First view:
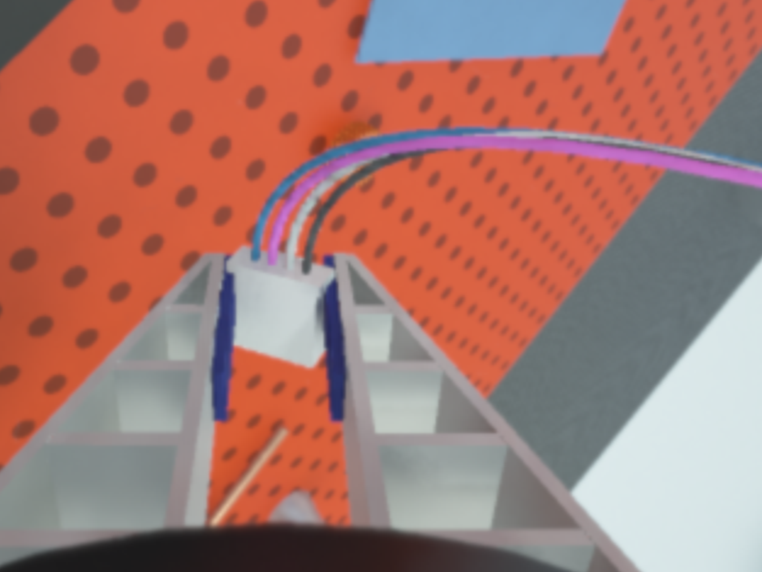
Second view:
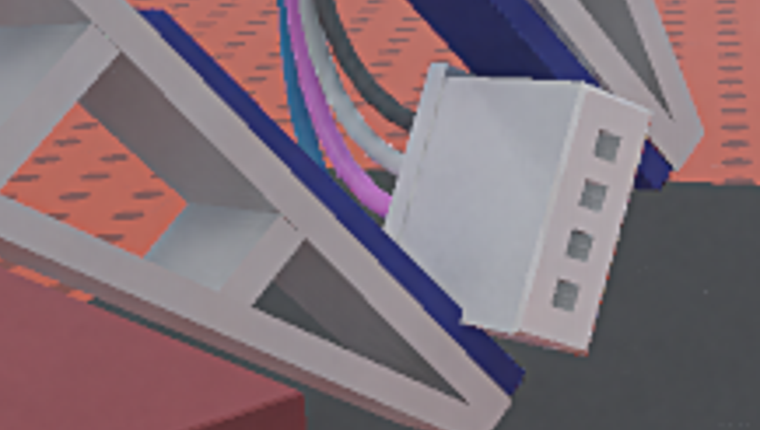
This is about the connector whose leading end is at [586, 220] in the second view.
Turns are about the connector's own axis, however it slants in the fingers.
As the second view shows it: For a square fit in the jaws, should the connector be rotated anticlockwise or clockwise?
clockwise
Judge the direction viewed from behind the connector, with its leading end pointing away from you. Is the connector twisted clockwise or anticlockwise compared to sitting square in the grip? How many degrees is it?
25 degrees clockwise
